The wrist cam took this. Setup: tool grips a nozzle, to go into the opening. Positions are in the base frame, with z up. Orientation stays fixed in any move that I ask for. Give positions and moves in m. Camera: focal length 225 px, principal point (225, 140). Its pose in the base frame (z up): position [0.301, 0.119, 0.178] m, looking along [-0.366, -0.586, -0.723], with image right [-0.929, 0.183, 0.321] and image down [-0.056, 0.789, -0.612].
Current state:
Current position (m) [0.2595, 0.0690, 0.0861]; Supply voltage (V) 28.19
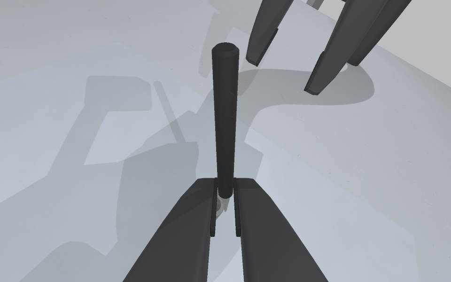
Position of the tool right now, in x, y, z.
[0.2595, 0.0690, 0.0861]
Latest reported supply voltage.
28.19 V
